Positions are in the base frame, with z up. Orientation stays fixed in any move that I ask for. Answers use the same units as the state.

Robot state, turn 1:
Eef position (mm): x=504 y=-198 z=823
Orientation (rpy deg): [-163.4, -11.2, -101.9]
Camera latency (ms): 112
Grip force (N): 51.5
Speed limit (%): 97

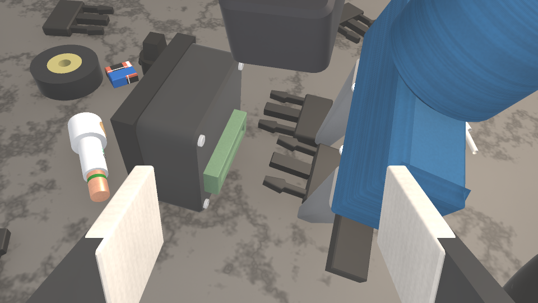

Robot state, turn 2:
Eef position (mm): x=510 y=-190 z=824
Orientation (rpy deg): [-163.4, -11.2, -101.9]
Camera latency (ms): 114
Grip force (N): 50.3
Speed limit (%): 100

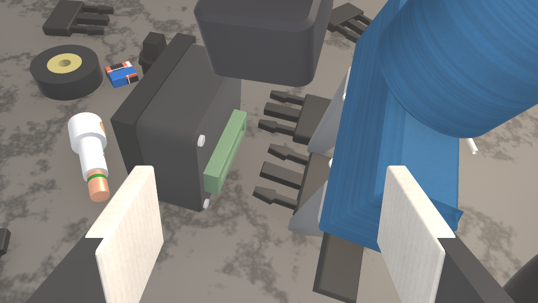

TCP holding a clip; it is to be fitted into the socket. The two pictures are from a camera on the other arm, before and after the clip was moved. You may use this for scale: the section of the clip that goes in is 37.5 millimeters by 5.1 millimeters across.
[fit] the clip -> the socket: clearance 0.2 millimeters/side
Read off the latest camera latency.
114 ms
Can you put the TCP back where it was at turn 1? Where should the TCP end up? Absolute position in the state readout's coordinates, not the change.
x=504 y=-198 z=823
